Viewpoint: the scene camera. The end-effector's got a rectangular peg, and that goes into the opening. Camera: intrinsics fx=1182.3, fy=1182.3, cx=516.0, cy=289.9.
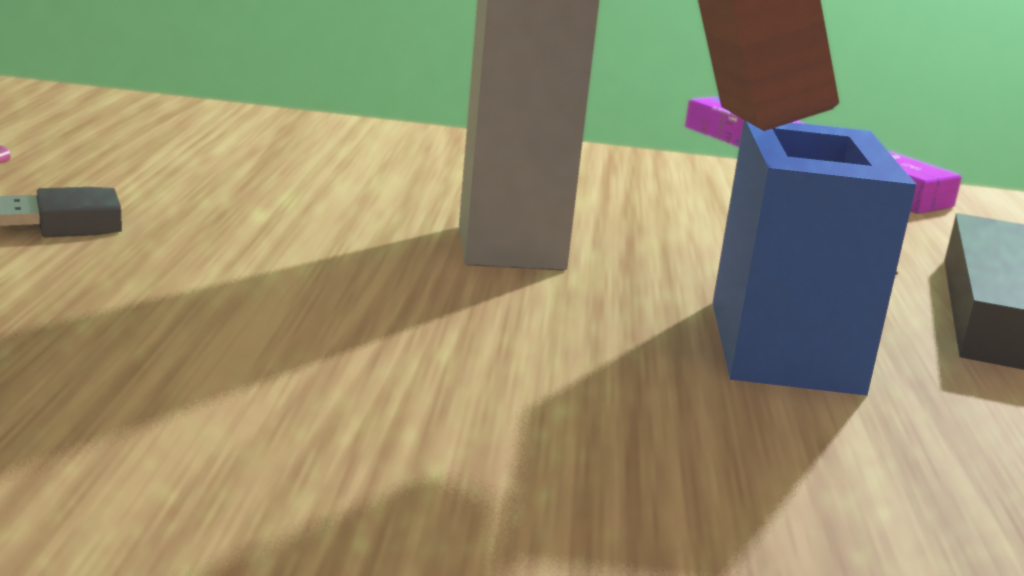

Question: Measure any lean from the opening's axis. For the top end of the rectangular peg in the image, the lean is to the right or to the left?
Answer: left
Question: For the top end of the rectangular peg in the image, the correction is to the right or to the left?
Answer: right
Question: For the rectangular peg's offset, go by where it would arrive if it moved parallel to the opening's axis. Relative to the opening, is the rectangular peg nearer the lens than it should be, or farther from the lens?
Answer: Nearer
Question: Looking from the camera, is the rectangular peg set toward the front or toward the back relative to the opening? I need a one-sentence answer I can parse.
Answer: It is set toward the front.
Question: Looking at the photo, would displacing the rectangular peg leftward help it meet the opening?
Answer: No
